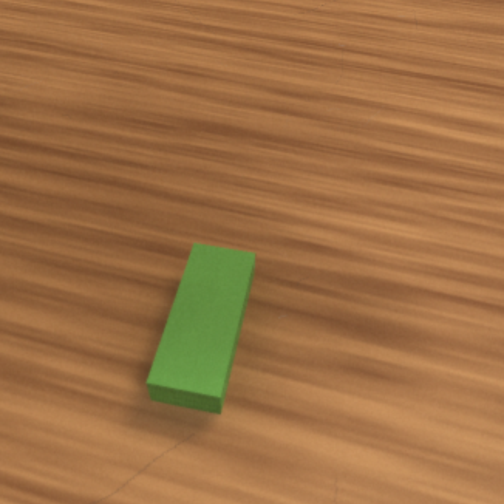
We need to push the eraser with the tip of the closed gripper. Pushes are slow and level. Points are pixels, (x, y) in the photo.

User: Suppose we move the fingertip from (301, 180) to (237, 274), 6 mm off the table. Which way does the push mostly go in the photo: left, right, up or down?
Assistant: down

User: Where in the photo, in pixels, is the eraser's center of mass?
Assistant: (206, 322)

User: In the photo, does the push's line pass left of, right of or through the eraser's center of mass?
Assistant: Through it

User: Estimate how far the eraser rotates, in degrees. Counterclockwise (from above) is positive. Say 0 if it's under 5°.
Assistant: 0
